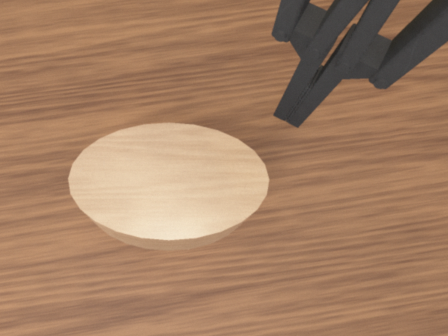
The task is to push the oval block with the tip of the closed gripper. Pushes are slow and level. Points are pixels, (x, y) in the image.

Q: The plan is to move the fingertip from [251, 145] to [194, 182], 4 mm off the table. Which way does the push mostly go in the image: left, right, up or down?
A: left

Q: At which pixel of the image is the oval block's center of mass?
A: [168, 191]

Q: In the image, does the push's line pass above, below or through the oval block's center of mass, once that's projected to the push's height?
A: Through it

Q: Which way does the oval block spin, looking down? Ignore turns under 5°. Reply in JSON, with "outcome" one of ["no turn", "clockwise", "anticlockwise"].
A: {"outcome": "no turn"}
